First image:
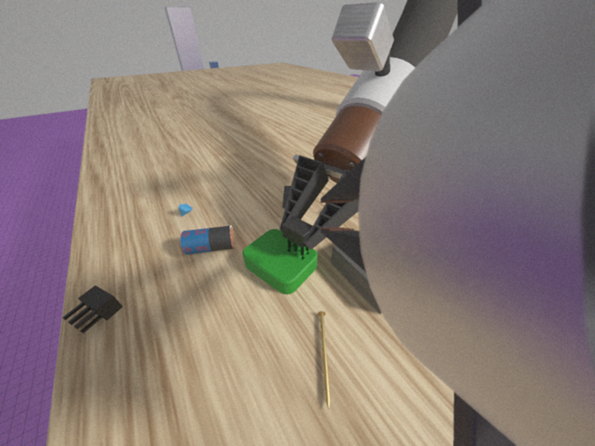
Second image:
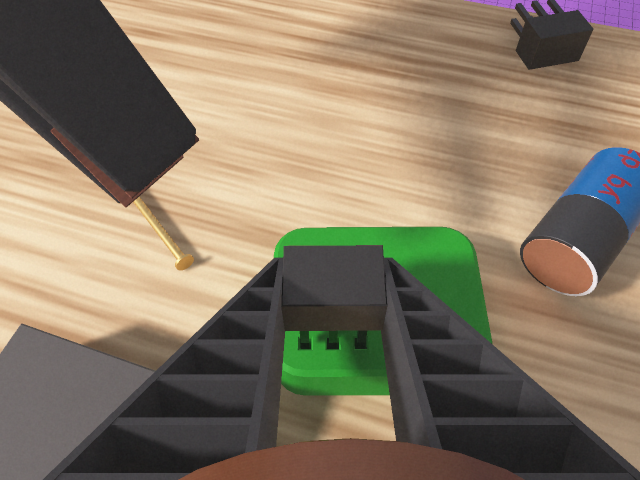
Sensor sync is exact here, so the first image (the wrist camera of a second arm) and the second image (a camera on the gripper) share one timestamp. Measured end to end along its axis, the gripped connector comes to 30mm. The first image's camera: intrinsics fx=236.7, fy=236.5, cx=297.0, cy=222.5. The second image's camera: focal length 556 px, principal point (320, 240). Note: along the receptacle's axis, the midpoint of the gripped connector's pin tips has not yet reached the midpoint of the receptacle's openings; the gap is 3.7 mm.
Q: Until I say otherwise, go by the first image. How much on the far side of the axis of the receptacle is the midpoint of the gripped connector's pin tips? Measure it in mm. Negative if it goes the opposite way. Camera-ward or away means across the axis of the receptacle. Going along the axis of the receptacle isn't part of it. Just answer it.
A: 0
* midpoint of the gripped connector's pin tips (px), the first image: (298, 248)
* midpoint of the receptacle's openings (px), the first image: (298, 251)
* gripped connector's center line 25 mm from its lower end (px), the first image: (298, 229)
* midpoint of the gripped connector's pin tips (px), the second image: (332, 325)
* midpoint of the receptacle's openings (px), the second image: (332, 330)
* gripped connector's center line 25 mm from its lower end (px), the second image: (333, 283)
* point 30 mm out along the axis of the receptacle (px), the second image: (333, 280)
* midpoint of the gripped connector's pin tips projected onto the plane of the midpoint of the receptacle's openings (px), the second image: (332, 331)
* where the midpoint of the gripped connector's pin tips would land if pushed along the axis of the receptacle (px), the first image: (298, 251)
